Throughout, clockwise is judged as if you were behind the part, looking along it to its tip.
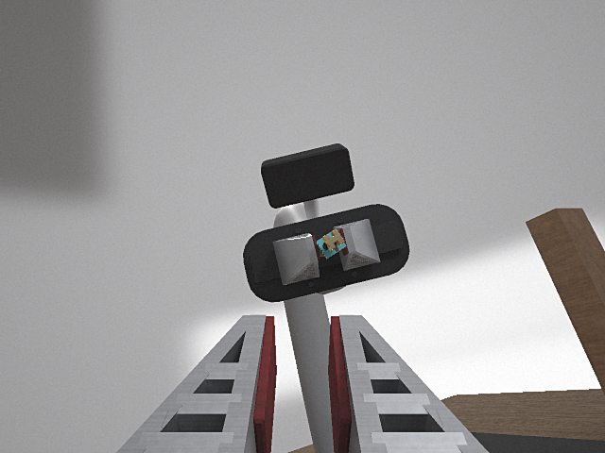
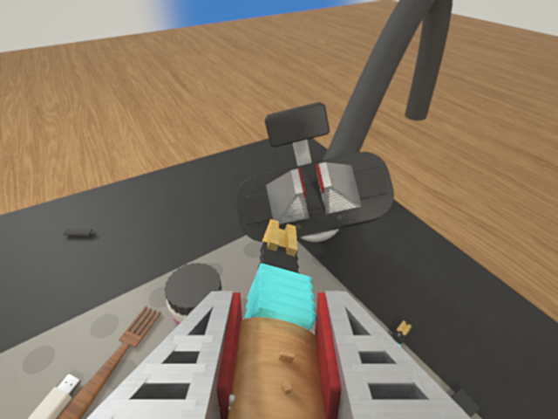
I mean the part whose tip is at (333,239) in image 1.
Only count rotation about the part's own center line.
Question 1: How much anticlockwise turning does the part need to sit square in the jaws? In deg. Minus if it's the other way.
19.1
